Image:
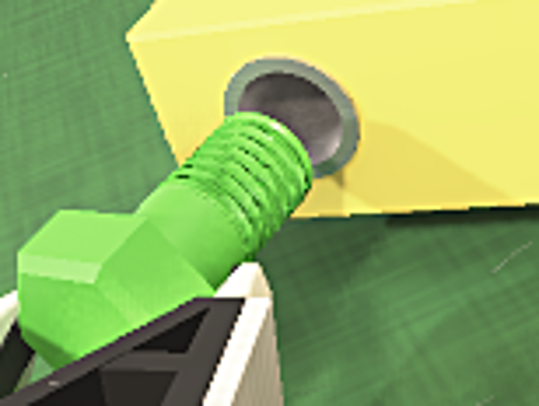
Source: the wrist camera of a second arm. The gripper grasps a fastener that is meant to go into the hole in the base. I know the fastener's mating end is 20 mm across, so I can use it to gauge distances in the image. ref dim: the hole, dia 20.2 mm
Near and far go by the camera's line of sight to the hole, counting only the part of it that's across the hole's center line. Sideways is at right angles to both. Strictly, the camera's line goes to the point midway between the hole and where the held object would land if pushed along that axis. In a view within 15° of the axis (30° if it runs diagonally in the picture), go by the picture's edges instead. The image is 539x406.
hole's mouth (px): (289, 120)

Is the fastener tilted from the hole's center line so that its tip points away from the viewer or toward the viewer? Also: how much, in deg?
toward, 7°

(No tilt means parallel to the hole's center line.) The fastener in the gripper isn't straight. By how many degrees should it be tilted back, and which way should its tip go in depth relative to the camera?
7°, tip away from the camera
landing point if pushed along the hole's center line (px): (290, 119)
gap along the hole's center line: 12 mm

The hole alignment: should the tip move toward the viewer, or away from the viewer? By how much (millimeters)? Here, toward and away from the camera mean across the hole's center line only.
0 mm
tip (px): (266, 157)
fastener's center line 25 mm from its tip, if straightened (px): (212, 246)
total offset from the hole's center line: 0 mm
